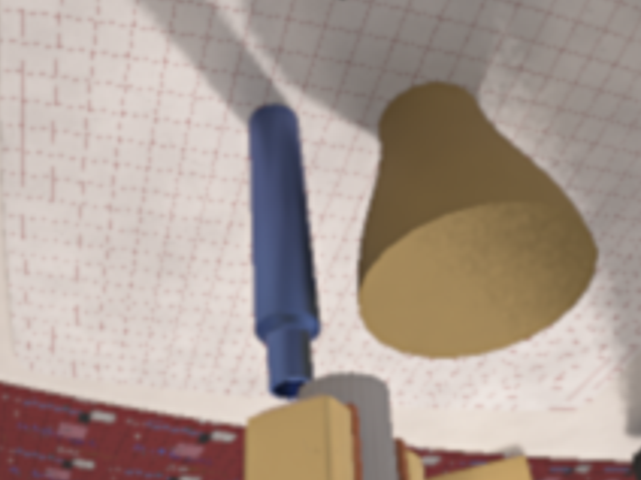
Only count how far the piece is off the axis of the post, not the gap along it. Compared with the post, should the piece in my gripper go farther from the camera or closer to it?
It should go farther from the camera.

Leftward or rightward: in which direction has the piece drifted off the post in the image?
Rightward
